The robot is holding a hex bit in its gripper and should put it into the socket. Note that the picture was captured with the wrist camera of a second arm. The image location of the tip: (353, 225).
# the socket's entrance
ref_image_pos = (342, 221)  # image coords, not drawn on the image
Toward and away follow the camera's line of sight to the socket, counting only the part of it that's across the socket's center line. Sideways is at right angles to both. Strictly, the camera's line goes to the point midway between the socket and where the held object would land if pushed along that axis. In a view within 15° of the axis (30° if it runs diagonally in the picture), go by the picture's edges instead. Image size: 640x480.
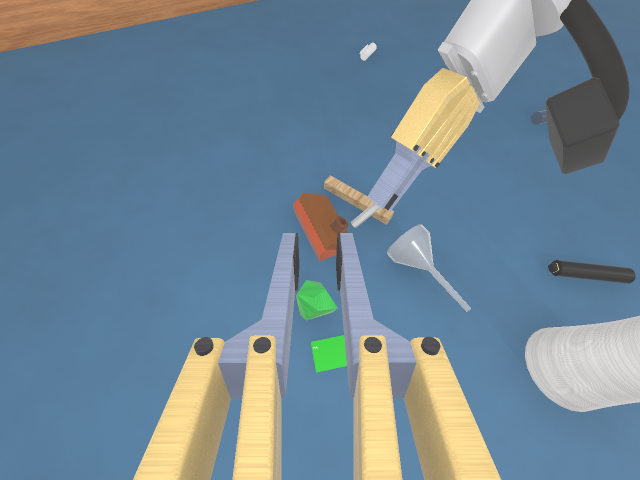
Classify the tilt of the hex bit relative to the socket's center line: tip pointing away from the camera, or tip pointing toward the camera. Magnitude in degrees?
toward, 10°

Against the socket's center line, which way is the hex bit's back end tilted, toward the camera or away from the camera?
away

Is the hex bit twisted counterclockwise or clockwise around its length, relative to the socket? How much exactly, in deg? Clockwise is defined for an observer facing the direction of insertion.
Unclear from this view: somewhere between 72° clockwise and 15° clockwise. I'd look again from closer, or from another side.

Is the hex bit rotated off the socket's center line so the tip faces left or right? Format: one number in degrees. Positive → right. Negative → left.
-6

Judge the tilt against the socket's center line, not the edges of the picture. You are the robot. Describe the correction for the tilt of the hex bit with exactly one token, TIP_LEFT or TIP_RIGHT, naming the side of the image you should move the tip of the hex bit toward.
TIP_RIGHT

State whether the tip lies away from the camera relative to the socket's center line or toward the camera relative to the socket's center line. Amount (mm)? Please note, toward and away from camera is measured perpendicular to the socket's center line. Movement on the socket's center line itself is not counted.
away, 8.0 mm

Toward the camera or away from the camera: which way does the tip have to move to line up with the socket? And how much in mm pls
toward, 8.0 mm

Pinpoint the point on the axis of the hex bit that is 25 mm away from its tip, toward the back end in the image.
(372, 208)

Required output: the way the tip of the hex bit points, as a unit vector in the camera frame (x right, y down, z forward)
[-0.69, 0.59, 0.43]

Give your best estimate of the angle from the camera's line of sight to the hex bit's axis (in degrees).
72°

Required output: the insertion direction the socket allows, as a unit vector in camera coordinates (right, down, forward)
[-0.56, 0.60, 0.58]

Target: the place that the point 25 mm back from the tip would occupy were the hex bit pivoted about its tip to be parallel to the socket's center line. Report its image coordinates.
(370, 208)

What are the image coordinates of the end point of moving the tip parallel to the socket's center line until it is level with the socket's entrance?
(352, 225)

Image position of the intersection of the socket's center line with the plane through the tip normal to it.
(343, 221)
